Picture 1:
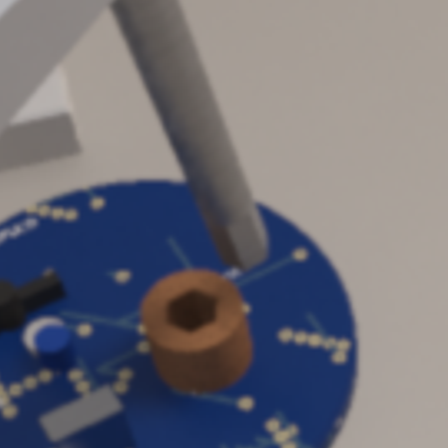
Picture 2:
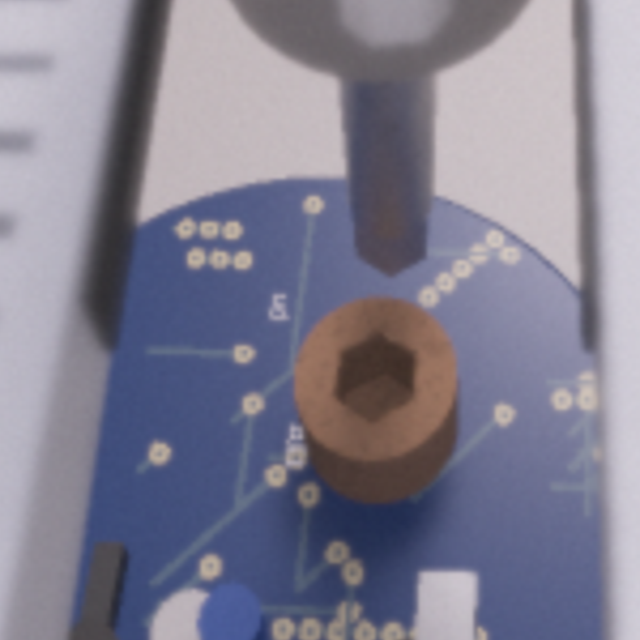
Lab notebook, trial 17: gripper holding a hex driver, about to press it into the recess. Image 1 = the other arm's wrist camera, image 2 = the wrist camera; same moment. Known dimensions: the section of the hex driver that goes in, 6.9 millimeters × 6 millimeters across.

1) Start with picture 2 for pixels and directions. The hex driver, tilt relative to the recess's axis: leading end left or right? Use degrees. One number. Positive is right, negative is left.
-1.2

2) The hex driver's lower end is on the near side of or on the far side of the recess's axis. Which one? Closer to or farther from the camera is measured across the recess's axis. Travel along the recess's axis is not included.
far side

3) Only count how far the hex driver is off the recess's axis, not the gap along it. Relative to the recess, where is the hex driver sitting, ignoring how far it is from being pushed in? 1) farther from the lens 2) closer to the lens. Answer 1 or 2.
1

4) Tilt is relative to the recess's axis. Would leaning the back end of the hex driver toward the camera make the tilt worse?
Yes

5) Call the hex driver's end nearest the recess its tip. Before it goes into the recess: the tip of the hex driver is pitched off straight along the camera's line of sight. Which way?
Away from the lens
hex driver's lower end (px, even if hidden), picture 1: [245, 251]
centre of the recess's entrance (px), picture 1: [191, 309]
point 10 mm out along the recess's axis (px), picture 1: [177, 257]
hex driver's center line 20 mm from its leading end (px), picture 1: [203, 147]
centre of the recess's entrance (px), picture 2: [375, 375]
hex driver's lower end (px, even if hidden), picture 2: [392, 238]
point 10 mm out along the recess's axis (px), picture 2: [368, 321]
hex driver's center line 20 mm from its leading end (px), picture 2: [389, 147]
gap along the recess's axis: 7 mm
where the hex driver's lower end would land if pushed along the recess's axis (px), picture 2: [396, 276]
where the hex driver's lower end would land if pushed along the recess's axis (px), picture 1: [252, 287]

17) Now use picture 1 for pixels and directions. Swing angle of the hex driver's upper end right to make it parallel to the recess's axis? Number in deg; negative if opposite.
+7.2
